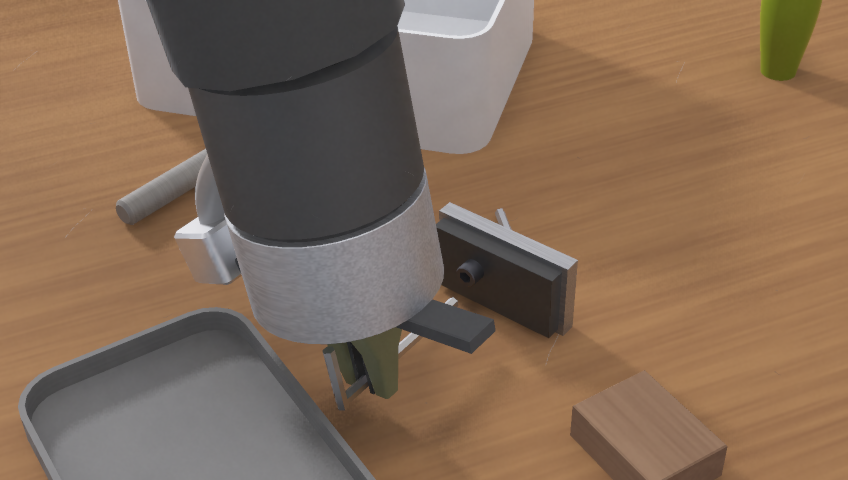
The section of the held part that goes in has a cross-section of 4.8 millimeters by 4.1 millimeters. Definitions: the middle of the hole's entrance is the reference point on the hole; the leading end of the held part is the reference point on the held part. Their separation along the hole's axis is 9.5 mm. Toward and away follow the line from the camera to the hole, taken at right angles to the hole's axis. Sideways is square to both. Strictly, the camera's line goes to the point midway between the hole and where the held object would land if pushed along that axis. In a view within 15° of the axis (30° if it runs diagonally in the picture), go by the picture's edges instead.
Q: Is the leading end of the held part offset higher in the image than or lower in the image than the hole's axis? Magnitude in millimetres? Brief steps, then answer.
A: Leading end at (454, 301), hole at (464, 277)
Gap along the axis ≈ 9.5 mm
Pushed straight in, it lands at (468, 289)
Its miss has a component of 11.2 px down in the image
Scale that way ≈ 2.42 px/mm
Offset = 11.2 / 2.42 = 4.6 mm
So: Lower, 4.6 mm
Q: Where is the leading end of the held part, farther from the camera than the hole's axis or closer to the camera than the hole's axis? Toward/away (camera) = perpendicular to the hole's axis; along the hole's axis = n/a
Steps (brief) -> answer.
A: Leading end at (454, 301), hole at (464, 277)
Gap along the axis ≈ 9.5 mm
Pushed straight in, it lands at (468, 289)
Its miss has a component of 5.3 px farther from the camera
Scale that way ≈ 1.47 px/mm
Offset = 5.3 / 1.47 = 3.6 mm
So: Farther
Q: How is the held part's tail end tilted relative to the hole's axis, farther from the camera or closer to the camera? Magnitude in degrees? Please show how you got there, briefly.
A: If it were straight, the held part would be seen about 53° from end-on
It's seen about 53° from end-on
Its tail end leans 53 - 53 = 0°
So: 0°
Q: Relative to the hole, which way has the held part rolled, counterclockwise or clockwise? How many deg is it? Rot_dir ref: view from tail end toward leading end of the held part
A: Unclear from this view: probably between 0° and 34° counterclockwise. A closer look or another angle would help.
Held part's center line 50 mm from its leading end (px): (376, 370)
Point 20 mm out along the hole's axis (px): (435, 303)
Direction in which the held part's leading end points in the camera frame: [0.62, -0.50, 0.61]
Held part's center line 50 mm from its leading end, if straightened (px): (376, 370)
